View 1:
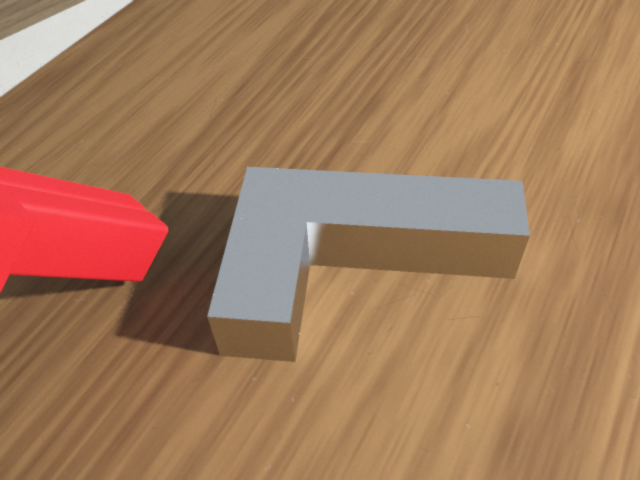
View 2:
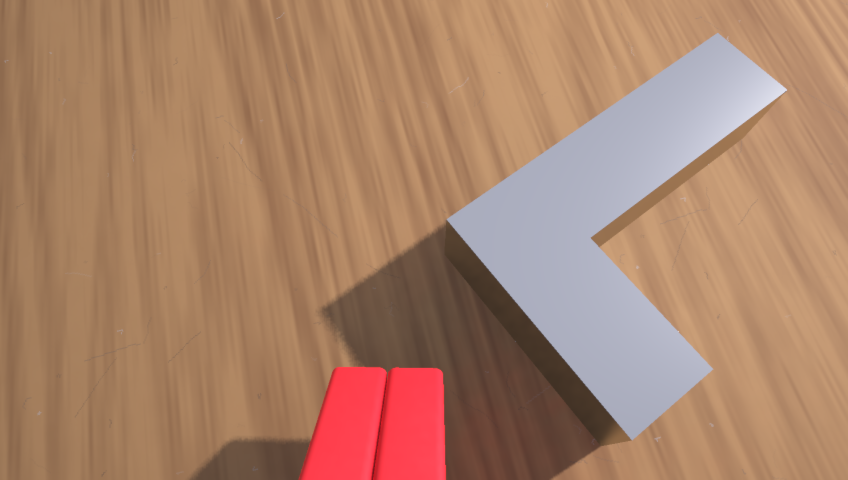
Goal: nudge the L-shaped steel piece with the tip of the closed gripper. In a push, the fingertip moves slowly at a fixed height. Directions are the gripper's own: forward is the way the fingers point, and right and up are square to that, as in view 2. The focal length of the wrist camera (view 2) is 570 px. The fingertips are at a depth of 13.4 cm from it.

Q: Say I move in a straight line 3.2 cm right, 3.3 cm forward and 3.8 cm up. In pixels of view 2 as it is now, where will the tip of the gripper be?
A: (516, 216)

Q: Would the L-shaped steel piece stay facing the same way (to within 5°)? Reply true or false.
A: false
